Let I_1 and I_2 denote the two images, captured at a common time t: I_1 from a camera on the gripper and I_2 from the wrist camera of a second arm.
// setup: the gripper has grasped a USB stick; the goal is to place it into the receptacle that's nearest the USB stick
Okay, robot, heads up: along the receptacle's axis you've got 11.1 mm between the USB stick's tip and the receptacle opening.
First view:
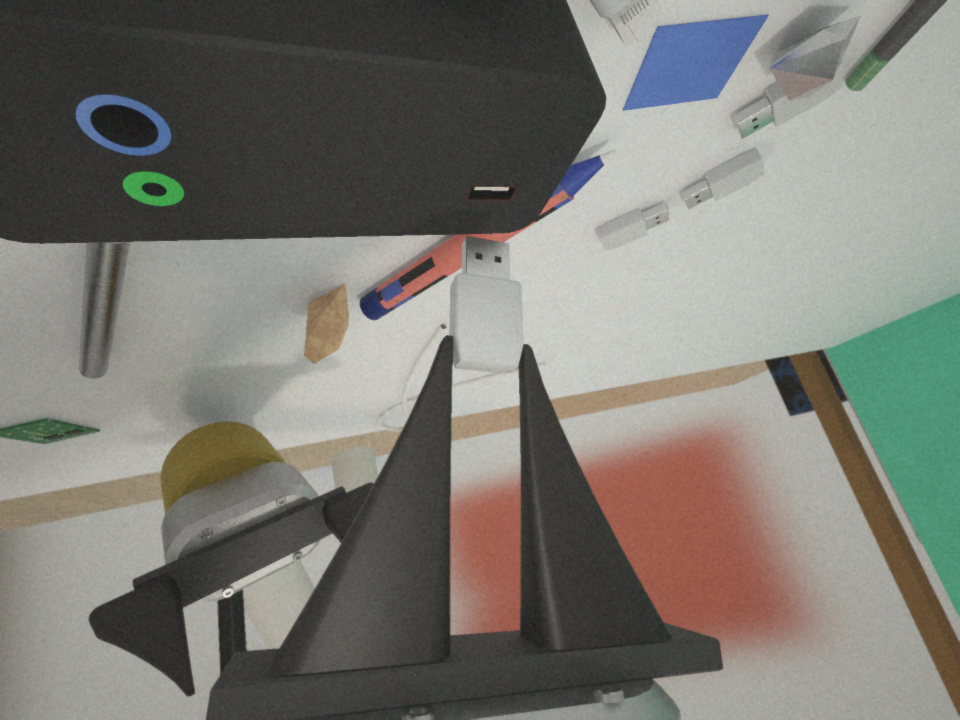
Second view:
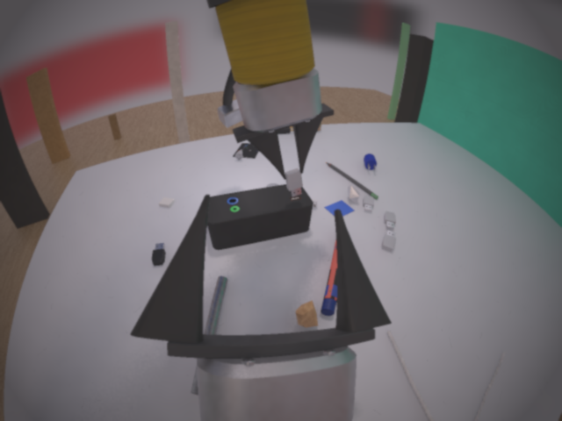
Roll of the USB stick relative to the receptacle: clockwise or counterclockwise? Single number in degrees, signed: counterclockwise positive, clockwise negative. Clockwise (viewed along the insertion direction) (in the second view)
0.0

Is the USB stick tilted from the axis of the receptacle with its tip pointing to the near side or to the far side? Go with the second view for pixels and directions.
Far side

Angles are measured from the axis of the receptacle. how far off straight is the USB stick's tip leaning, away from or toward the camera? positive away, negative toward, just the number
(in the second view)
+8.8°

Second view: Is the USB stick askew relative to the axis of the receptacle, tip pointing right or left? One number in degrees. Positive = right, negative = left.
+10.2

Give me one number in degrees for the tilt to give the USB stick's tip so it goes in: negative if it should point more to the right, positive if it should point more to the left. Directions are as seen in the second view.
+10.2°

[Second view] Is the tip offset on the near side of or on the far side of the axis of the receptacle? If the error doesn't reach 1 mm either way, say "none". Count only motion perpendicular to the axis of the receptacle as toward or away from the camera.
Near side

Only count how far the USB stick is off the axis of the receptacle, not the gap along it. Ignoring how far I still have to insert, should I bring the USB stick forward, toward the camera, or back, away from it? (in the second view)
I should bring it back.
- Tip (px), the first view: [485, 243]
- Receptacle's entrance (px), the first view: [491, 193]
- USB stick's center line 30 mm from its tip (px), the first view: [486, 348]
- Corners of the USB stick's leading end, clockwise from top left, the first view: [466, 235], [509, 242], [504, 251], [461, 244]
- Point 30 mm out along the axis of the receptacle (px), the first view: [521, 292]
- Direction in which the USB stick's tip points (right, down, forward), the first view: [0.00, -0.94, 0.33]
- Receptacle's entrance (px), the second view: [295, 198]
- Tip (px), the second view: [296, 194]
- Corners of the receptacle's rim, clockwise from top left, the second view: [290, 197], [299, 196], [300, 198], [291, 200]
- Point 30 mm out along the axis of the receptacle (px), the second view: [297, 177]
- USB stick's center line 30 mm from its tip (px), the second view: [293, 174]
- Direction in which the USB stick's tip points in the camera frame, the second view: [0.17, 0.67, 0.72]
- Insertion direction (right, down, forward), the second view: [-0.02, 0.77, 0.64]
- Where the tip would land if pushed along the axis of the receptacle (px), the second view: [295, 201]
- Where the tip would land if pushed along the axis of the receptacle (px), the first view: [476, 209]

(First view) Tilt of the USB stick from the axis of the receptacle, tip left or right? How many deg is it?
Right, 13.2°

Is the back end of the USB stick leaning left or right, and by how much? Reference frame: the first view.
Left, 13.2°
